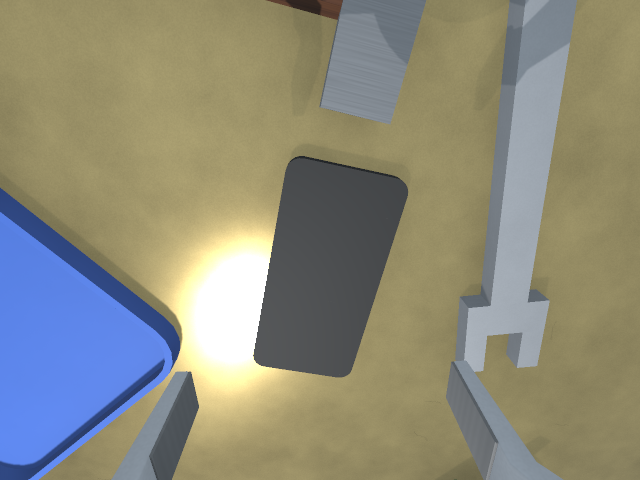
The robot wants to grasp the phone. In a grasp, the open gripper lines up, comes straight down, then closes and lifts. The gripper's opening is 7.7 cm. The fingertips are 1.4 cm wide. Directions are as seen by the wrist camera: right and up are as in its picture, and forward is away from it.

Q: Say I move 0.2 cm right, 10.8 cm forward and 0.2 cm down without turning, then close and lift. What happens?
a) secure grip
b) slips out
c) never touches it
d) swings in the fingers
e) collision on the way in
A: e

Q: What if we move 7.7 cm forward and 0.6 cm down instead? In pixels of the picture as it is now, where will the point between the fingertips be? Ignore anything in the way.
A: (321, 333)

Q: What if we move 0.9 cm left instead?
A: (291, 384)

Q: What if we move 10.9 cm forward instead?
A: (321, 309)

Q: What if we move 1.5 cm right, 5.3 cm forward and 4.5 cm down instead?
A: (354, 431)
